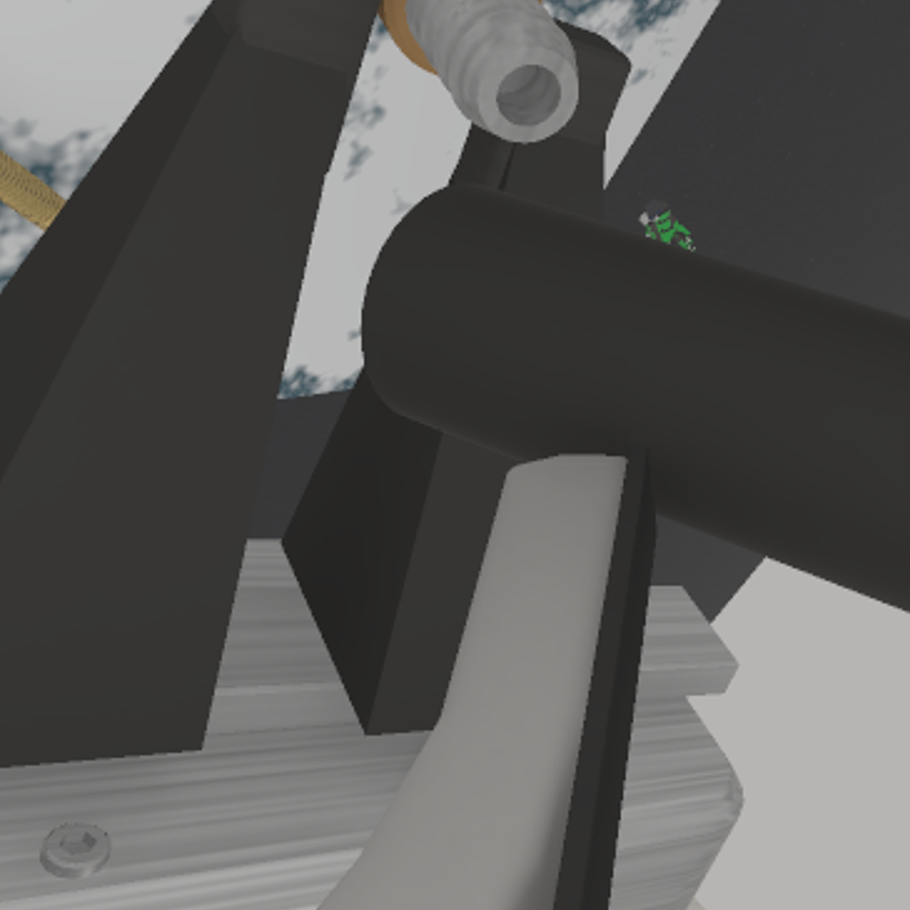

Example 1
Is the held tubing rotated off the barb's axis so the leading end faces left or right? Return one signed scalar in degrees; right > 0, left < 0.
-34
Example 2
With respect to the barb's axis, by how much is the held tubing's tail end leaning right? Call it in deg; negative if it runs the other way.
34
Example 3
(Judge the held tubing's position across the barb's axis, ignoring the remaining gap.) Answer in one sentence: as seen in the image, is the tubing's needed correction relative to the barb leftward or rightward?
Its needed correction is rightward.
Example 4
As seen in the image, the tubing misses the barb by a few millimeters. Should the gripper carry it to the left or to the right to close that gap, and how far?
To the right, 12.0 mm
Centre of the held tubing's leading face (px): (447, 302)
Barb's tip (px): (529, 96)
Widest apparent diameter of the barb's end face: 104 px
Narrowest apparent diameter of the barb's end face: 92 px
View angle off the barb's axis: 34°
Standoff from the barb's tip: 15.9 mm
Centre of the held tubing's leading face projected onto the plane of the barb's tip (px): (378, 171)
